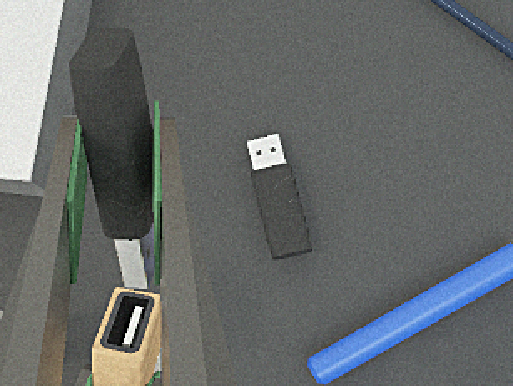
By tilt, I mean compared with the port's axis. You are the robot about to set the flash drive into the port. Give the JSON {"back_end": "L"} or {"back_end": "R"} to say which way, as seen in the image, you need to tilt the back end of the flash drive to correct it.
{"back_end": "R"}
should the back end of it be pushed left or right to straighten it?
right
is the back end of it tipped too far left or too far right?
left
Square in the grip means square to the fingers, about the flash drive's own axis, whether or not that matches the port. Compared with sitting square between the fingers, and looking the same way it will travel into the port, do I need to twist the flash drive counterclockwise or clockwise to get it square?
counterclockwise
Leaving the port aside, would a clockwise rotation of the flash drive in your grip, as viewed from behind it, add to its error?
Yes
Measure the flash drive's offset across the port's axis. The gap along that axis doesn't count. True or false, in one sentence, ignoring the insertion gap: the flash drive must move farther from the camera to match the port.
False, it must not move farther from the camera.
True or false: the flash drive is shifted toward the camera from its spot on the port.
False
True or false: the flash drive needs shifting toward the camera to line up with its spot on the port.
True
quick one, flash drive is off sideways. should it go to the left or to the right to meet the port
to the left
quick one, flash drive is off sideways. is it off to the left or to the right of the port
to the right
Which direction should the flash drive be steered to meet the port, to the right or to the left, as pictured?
It should be steered to the left.
